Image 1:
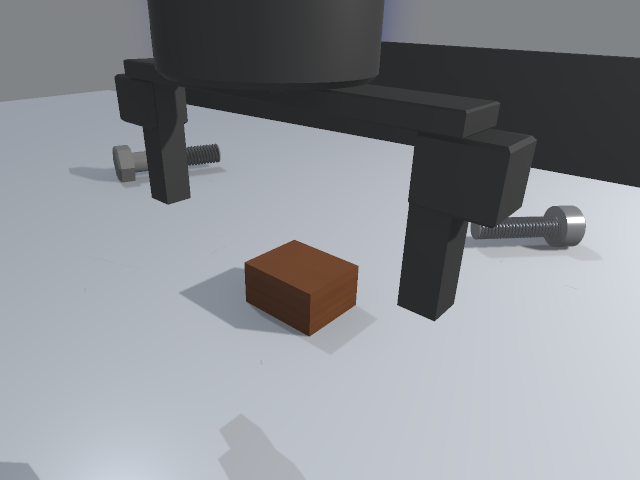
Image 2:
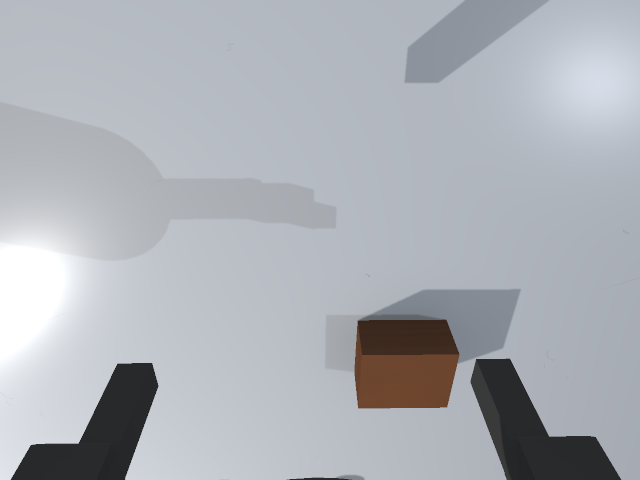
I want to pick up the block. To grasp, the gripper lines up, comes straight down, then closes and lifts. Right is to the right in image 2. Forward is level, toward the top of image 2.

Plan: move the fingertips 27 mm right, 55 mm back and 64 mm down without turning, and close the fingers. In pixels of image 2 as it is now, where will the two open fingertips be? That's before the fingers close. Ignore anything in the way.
(263, 351) and (467, 349)

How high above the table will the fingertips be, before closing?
16 mm

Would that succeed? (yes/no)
yes
